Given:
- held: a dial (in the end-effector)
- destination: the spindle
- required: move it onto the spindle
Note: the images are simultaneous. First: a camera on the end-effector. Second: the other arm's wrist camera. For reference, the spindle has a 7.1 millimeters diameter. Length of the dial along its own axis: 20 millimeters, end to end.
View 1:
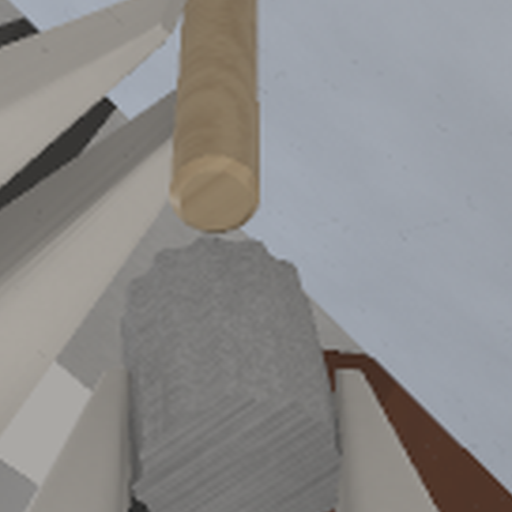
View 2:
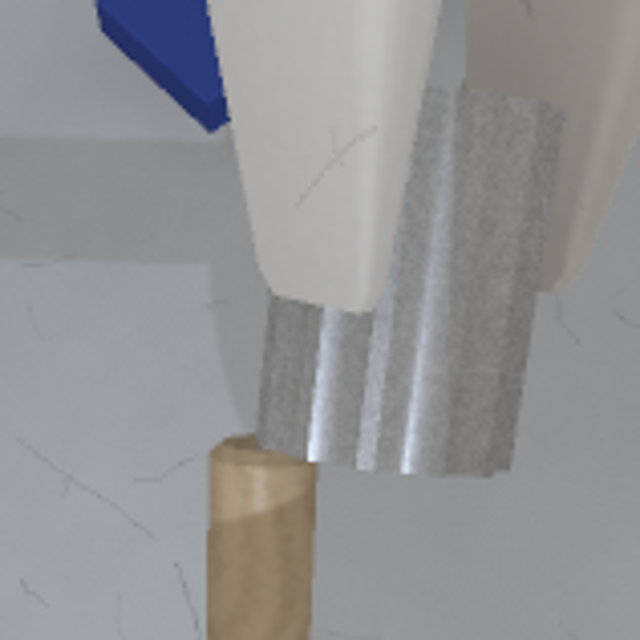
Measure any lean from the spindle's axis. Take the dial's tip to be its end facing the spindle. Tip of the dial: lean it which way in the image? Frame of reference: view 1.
Right

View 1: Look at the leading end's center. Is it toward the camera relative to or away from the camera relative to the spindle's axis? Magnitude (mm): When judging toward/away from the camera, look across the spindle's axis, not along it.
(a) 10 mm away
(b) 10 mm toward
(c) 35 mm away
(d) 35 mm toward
a
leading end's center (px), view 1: (215, 313)
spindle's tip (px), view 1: (214, 201)
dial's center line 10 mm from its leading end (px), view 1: (227, 391)
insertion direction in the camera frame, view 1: [-0.01, -0.63, 0.78]
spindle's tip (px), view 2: (263, 442)
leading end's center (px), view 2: (381, 454)
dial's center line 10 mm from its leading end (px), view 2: (403, 280)
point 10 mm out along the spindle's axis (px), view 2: (268, 280)
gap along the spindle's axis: 1 mm
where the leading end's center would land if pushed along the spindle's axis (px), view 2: (380, 471)
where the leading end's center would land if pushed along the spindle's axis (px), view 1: (215, 306)
